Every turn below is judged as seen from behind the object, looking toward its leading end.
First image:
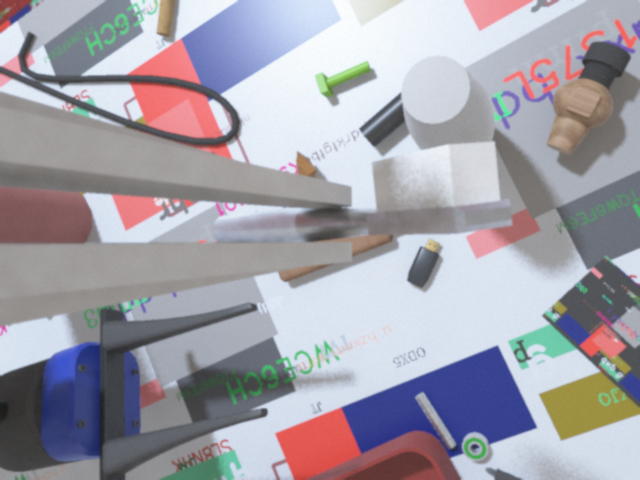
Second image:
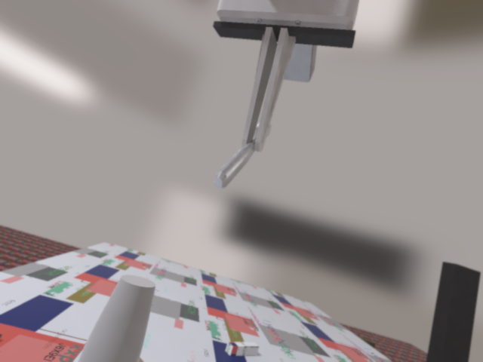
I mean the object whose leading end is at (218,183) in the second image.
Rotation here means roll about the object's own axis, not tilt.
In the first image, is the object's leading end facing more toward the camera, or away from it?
away
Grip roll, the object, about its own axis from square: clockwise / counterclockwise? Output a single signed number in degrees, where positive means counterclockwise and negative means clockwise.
+7
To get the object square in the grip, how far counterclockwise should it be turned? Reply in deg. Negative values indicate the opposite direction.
-7
